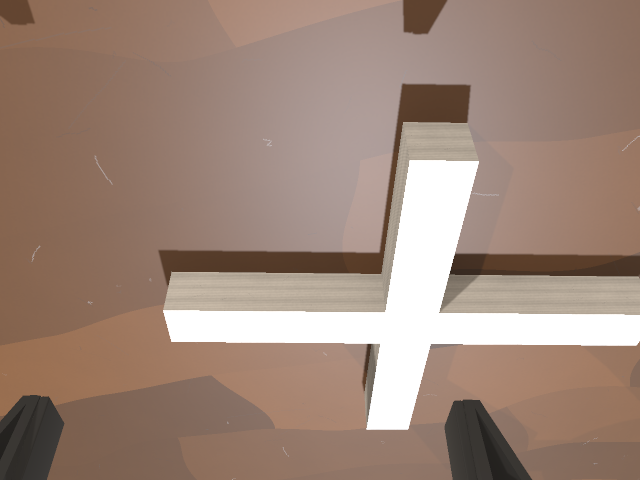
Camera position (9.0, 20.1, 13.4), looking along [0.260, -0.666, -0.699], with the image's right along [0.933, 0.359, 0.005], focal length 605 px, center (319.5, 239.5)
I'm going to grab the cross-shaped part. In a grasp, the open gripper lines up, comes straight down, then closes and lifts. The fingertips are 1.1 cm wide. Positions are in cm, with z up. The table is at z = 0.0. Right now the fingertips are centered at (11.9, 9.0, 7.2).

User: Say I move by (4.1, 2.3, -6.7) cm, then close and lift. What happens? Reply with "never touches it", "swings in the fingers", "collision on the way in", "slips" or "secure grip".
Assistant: secure grip
